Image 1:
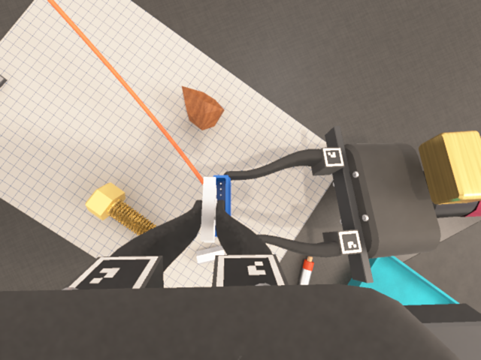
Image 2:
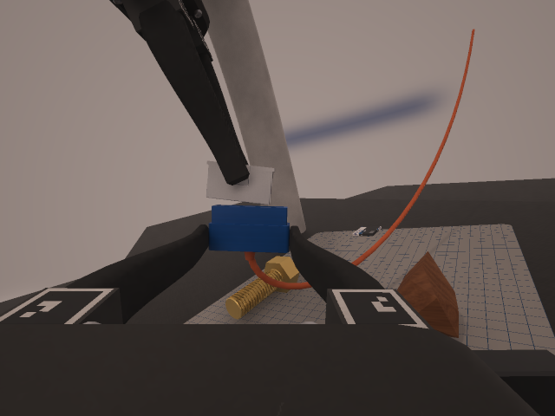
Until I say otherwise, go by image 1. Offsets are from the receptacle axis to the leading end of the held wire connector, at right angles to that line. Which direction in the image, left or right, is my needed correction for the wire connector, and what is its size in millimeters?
Right, 6.4 mm
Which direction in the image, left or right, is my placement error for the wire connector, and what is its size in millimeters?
Left, 6.4 mm
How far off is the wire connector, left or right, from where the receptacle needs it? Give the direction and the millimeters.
6.4 mm left
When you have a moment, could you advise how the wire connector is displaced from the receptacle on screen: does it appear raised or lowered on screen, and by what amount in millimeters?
Lowered, 8.1 mm
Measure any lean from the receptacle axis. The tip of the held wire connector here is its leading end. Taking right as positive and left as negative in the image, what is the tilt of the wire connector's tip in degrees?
-2°
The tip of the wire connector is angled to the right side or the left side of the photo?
It is angled to the left side.
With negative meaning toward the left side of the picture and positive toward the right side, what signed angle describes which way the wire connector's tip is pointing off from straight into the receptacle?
-2°
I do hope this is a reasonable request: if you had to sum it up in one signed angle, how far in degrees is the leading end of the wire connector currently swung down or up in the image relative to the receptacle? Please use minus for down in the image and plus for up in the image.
-5°
